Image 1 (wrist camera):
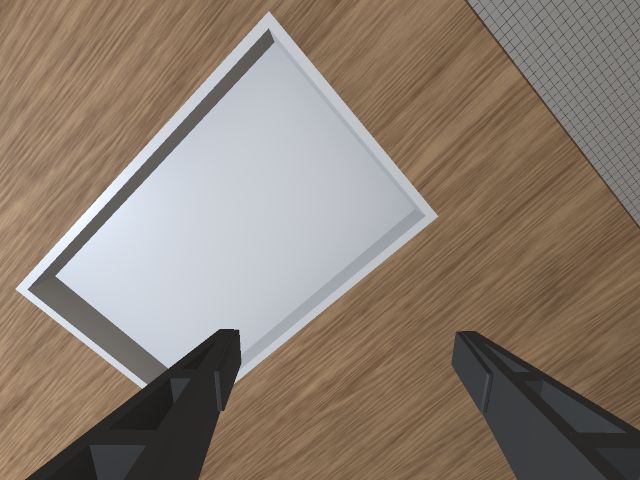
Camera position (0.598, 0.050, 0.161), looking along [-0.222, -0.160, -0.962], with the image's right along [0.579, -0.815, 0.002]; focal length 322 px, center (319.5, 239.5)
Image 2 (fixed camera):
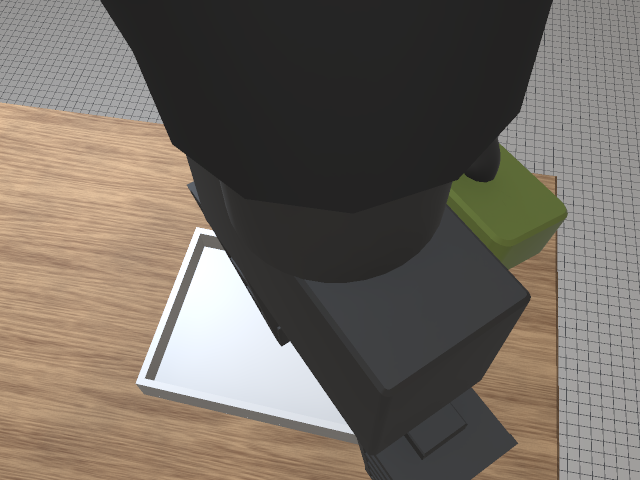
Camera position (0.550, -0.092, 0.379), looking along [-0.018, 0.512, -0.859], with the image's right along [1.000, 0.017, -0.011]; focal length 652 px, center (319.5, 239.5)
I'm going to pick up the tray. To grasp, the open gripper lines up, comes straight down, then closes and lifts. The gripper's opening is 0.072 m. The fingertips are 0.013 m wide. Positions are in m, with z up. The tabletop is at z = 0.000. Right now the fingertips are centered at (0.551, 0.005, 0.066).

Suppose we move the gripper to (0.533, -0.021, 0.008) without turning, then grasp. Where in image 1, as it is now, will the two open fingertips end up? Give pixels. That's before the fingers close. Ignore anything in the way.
(289, 331) and (423, 332)

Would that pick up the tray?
No

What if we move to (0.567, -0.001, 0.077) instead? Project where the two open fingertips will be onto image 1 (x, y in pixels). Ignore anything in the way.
(277, 337) and (518, 339)

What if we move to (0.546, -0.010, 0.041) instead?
(279, 335) and (448, 336)

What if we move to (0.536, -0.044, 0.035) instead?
(329, 381) and (483, 382)

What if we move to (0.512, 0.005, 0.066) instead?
(185, 420) and (383, 421)
